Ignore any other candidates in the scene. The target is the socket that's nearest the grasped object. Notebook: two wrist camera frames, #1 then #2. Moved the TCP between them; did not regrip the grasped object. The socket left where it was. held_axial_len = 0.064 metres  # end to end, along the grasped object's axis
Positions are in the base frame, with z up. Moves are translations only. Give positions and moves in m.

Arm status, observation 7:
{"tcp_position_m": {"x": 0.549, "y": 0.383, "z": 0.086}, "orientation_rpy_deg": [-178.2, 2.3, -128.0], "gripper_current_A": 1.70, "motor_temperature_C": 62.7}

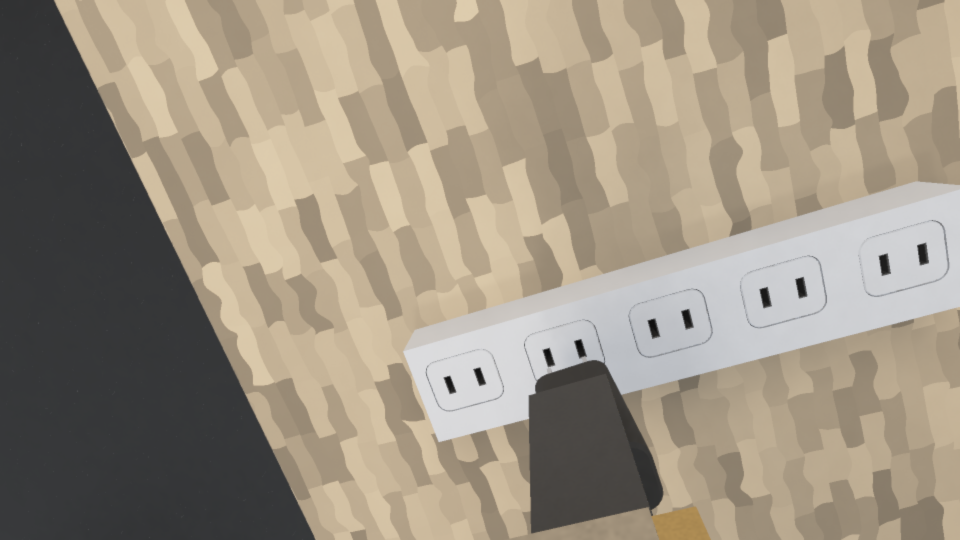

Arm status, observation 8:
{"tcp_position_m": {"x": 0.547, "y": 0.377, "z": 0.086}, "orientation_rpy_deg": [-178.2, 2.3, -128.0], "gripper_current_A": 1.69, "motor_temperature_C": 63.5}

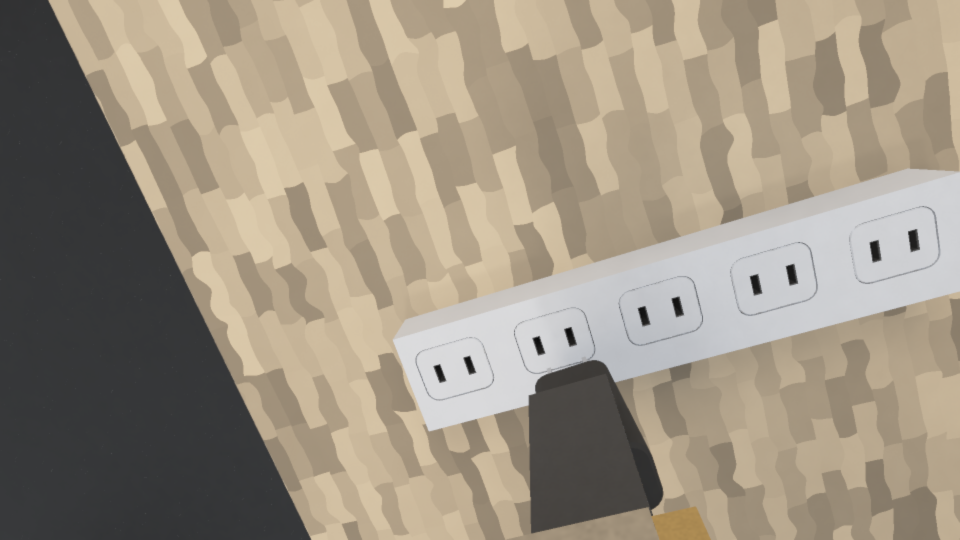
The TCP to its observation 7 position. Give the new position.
{"x": 0.549, "y": 0.383, "z": 0.086}
